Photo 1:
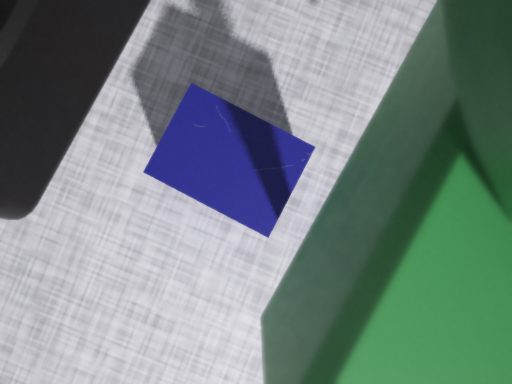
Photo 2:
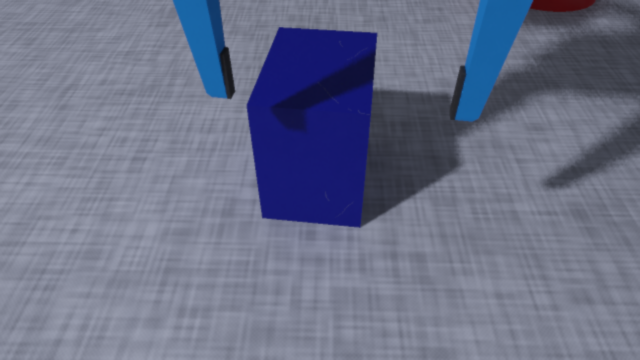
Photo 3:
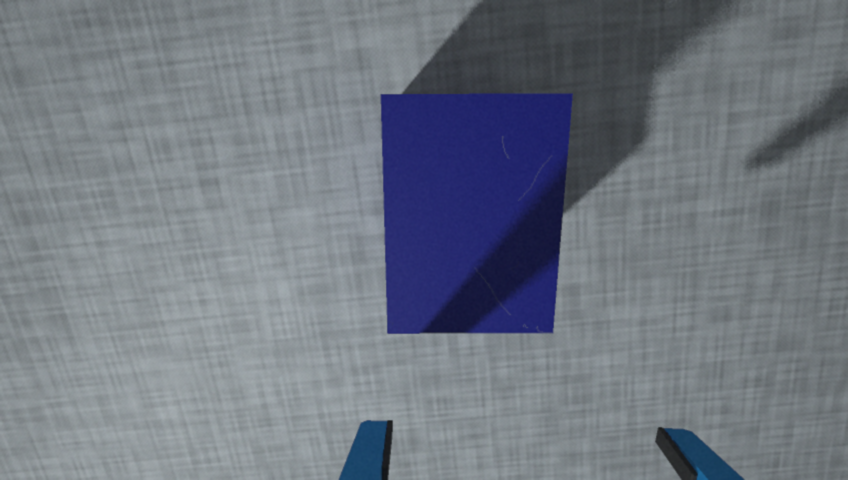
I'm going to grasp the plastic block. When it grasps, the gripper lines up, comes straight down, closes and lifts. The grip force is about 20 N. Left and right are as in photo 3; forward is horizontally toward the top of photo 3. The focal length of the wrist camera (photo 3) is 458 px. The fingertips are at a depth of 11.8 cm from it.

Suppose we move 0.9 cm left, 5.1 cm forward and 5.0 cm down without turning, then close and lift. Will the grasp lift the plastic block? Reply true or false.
true
